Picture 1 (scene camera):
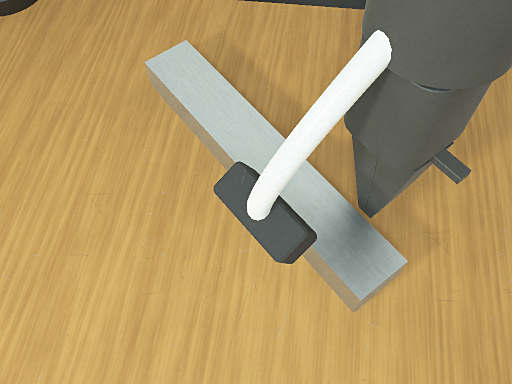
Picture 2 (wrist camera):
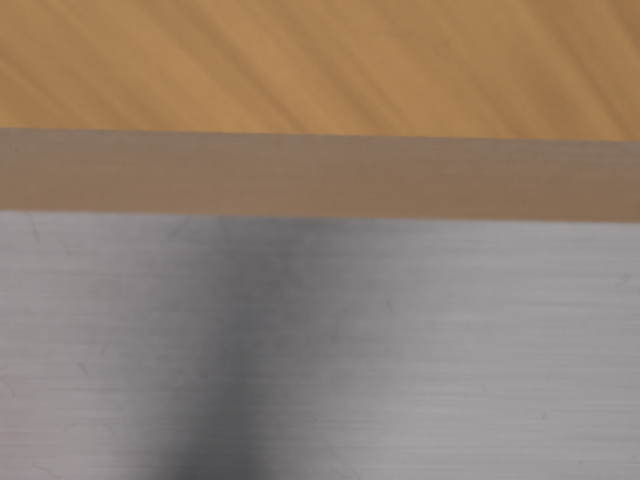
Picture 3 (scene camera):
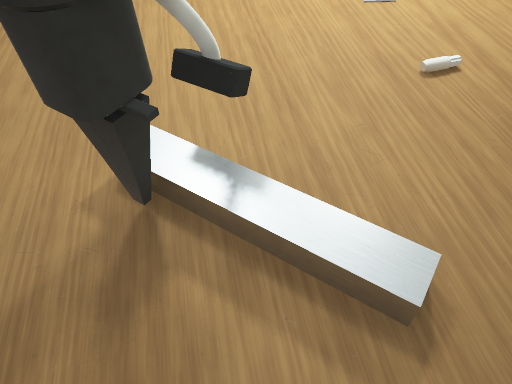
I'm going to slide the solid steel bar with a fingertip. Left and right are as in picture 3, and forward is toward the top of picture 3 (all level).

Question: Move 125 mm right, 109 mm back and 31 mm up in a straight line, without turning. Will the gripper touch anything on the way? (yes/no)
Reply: no
